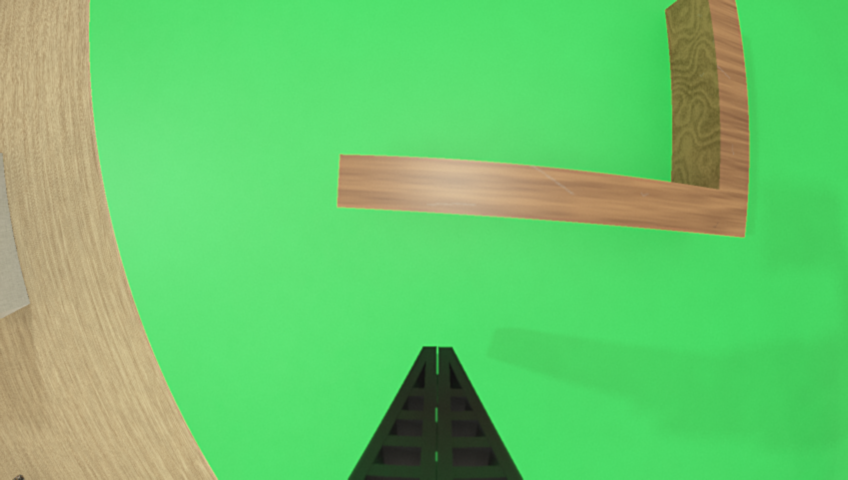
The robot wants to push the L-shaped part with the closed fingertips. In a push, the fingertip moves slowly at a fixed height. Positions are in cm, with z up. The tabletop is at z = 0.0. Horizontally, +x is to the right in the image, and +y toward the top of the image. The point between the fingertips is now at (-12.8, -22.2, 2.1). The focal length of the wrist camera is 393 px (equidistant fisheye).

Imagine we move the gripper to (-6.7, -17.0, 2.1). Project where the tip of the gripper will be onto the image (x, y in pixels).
(636, 192)

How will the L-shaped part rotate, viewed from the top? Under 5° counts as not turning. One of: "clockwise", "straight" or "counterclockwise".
straight
